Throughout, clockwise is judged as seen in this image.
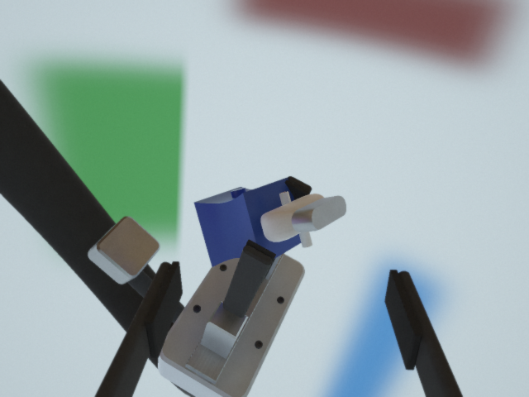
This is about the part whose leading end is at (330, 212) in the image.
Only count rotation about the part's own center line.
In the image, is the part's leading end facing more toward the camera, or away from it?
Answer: toward
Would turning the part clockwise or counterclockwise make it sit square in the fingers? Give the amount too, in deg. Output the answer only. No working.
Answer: counterclockwise, 28°
